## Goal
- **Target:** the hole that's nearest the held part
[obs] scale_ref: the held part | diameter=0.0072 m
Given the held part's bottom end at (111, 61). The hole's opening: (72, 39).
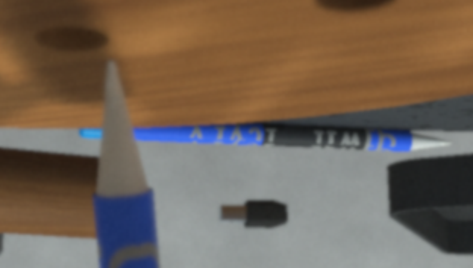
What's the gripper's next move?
Tilt the held part's back end 6 degrees to the left and 19 degrees toward the viewer, pivoting on its leading end. Shift the held part 0.4 cm to the left and 0.7 cm toward the viewer. Then push it straight in.
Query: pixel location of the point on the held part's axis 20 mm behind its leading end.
(126, 230)
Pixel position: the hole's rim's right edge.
(109, 40)
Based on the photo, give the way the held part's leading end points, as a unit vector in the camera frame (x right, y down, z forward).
[-0.09, -0.99, -0.13]
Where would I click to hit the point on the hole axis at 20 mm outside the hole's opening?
(68, 220)
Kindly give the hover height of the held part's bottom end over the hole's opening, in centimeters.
0.0 cm
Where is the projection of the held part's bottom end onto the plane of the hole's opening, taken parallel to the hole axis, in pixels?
(111, 58)
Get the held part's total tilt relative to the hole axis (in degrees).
20 degrees
